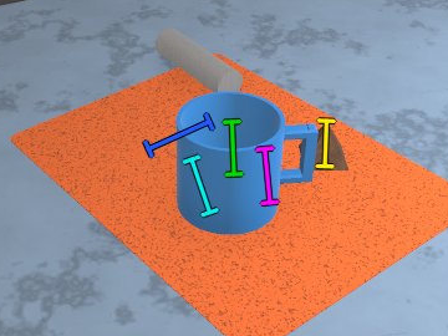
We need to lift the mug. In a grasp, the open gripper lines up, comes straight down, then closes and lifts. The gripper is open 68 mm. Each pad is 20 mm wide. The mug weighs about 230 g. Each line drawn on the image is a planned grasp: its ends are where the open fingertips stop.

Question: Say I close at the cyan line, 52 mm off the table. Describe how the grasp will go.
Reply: A finger hits the mug on the way in.
